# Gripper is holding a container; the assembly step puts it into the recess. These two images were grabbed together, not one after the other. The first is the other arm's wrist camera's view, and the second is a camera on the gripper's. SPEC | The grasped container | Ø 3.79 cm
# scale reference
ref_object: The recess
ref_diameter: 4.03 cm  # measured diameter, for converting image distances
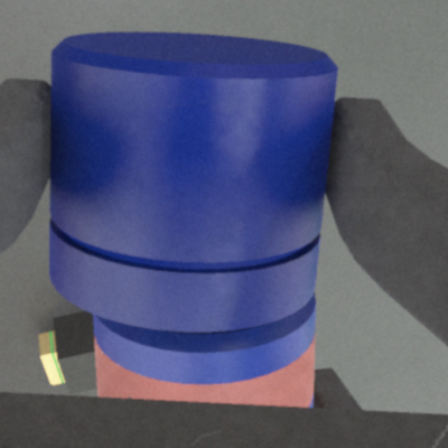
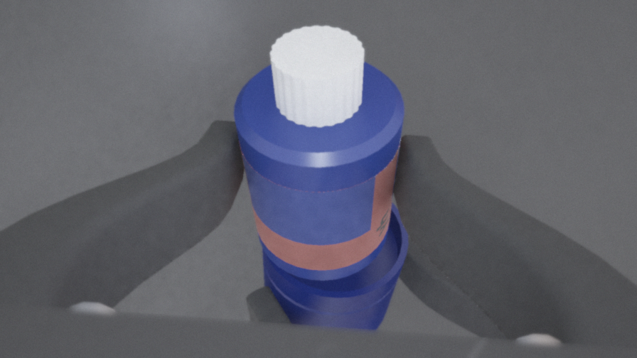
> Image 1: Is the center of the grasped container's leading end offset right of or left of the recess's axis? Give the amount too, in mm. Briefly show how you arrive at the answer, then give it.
Leading end at (203, 284), recess at (182, 270)
Gap along the axis ≈ 2.9 mm
Pushed straight in, it lands at (204, 268)
Its miss has a component of 21.9 px right
Scale that way ≈ 5.93 px/mm
Offset = 21.9 / 5.93 = 3.7 mm
So: 3.7 mm right
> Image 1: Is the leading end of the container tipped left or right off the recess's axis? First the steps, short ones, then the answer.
Leading end at (203, 284)
20 mm back along its center line: (205, 386)
If it were straight, that would be at (197, 388)
The difference has a component of 8.1 px right
At about 5.64 px/mm, that's 8.1 / 5.64 = 1.4 mm
Its rear end leans asin(1.4 / 20) = 4° that way, so its leading end points left
So: left
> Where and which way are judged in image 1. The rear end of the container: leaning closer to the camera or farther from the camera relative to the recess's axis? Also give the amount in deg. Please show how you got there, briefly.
Leading end at (203, 284)
20 mm back along its center line: (205, 386)
If it were straight, that would be at (197, 388)
The difference has a component of 2.3 px farther from the camera
At about 3.01 px/mm, that's 2.3 / 3.01 = 0.8 mm
Its rear end leans asin(0.8 / 20) = 2° that way, so its leading end points closer to the camera
So: 2° farther
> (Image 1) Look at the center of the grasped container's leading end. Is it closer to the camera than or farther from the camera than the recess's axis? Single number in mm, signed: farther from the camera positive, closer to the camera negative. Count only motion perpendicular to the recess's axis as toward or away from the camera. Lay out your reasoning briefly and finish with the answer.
Image 1: leading end at (203, 284), recess at (182, 270)
Image 2: leading end at (322, 226), recess at (335, 231)
Let g be the gap along the axis, d the offset away from image 1's camera, and s the offset to the right in image 1
s ≈ 3.7 mm
In image 1 it looks 2.1 mm out along the axis: 0.92 g - 0.39 d + 0.01 s = 2.1
In image 2 it looks 0.8 mm out along the axis: 0.58 g + 0.63 d - 0.51 s = 0.8
Solving: g = 2.9 mm, d = 1.6 mm
So: 1.6
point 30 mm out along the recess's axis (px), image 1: (173, 427)
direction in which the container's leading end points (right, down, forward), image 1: [-0.02, -0.96, -0.29]
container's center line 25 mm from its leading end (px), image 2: (321, 170)
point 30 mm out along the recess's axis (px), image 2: (344, 163)
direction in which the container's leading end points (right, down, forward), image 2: [0.02, 0.66, 0.75]
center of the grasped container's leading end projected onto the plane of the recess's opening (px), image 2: (322, 232)
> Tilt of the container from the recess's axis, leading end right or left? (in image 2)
right
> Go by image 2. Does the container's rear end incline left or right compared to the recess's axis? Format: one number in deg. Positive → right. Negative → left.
-5
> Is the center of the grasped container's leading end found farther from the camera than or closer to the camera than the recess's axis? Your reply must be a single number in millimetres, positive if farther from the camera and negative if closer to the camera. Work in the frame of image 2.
-1.0
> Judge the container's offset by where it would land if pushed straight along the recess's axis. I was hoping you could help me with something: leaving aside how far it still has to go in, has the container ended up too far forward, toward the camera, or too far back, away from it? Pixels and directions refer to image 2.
forward
